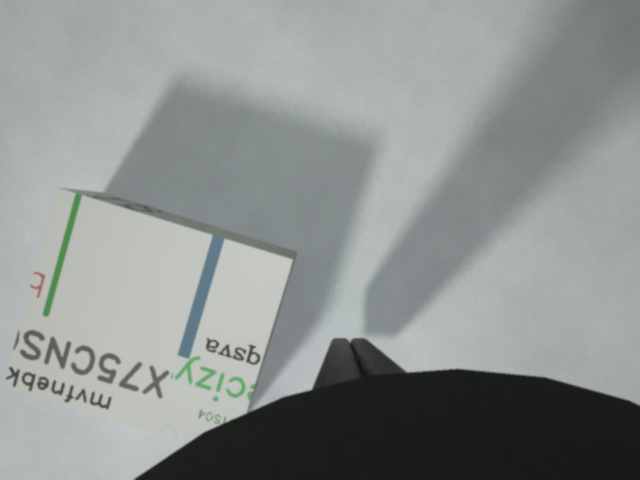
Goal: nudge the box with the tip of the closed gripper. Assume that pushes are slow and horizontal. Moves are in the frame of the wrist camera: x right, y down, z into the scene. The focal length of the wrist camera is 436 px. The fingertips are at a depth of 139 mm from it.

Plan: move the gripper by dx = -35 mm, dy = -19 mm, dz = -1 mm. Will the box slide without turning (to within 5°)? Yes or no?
No

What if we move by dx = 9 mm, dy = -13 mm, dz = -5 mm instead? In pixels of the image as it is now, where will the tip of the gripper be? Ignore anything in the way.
[378, 326]

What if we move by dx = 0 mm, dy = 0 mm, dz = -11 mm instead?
[351, 373]

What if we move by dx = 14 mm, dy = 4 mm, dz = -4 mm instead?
[396, 379]
